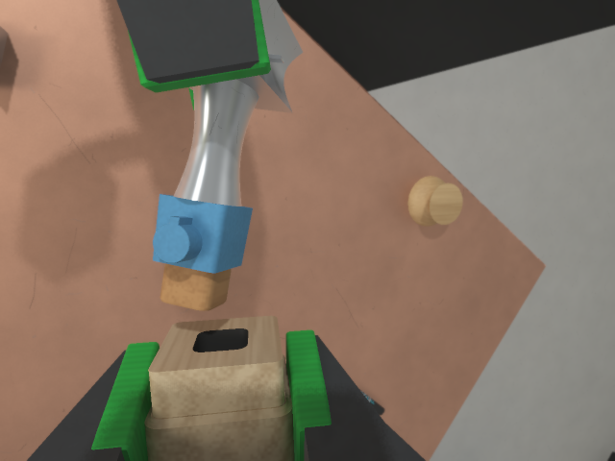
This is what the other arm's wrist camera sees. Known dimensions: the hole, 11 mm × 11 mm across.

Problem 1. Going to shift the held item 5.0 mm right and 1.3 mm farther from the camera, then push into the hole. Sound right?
No. Tilt the held item's tail end 12 degrees left and 2 degrees closer to the camera, pivoting on its tip. Twist it 19 degrees counterclockwise, as seen from its tail end. Then make that move, and guide it straight in.

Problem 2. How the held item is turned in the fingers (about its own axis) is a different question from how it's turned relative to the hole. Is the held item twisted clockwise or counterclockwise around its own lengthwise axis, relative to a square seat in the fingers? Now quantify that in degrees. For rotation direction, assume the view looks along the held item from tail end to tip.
15 degrees clockwise

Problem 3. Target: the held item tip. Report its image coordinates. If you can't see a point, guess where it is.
(194, 301)

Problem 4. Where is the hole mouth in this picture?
(221, 339)

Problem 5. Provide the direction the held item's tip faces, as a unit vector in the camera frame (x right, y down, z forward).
[-0.17, 0.98, 0.06]

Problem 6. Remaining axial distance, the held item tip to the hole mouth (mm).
9.3 mm

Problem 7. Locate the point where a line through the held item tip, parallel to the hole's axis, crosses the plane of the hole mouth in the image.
(197, 345)
